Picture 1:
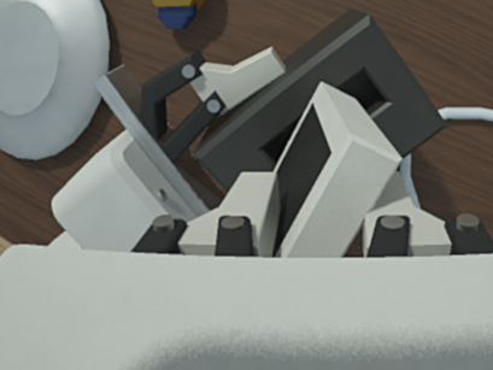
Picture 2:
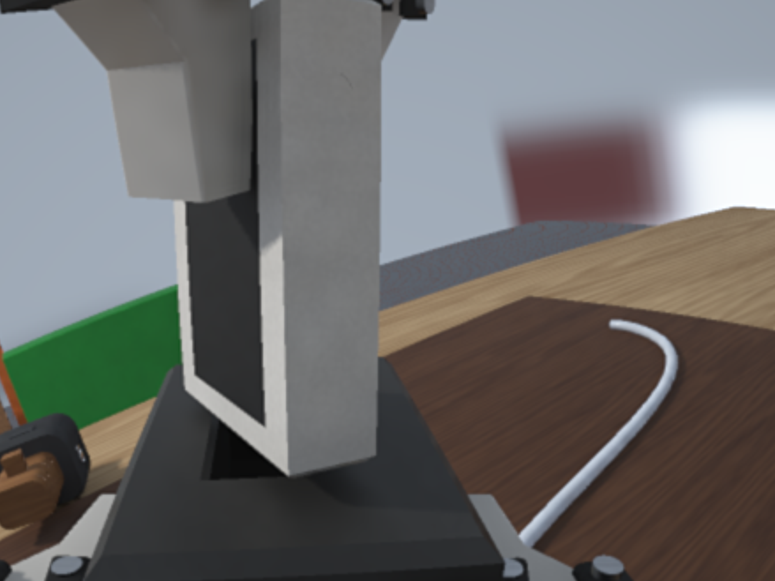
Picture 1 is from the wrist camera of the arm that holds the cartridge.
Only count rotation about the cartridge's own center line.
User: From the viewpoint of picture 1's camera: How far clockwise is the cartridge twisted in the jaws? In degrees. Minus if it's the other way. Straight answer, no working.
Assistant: 29.5

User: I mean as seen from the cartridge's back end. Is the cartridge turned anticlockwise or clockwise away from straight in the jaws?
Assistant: Clockwise

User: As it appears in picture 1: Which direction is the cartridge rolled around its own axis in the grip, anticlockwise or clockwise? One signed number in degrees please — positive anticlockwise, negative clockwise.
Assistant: -29.5

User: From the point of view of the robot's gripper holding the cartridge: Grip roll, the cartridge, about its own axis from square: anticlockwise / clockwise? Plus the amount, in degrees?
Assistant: Clockwise, 29.5°
